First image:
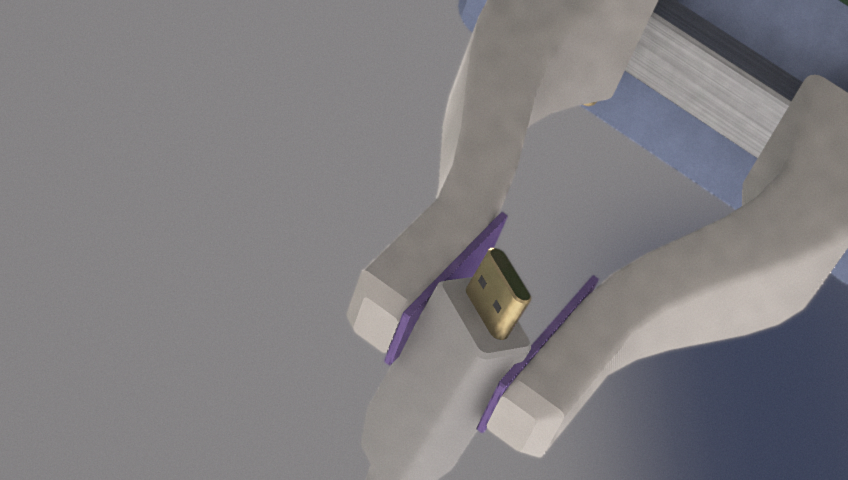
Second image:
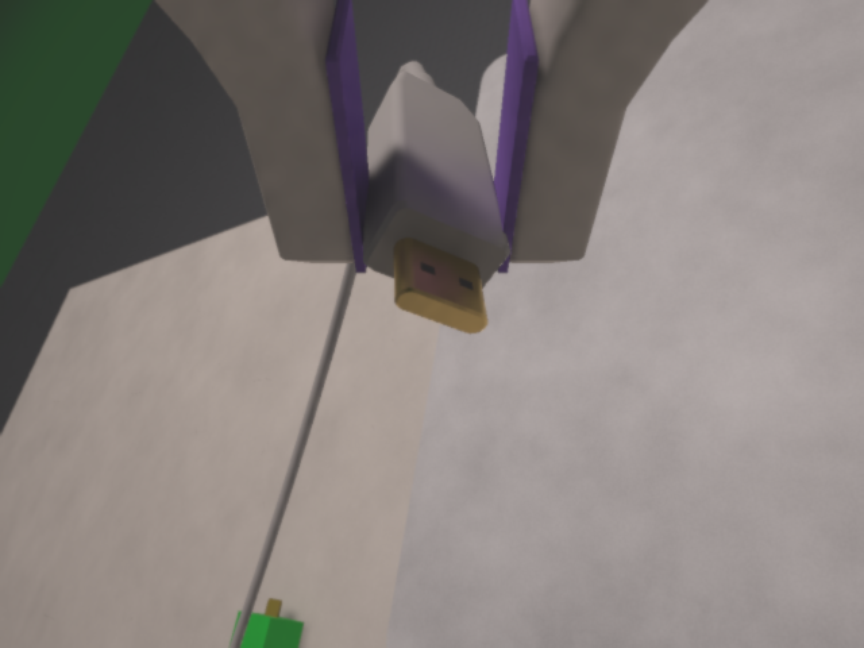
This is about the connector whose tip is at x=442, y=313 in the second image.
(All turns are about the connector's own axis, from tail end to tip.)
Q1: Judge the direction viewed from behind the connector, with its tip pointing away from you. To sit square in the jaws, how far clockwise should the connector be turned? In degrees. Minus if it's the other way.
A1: 29
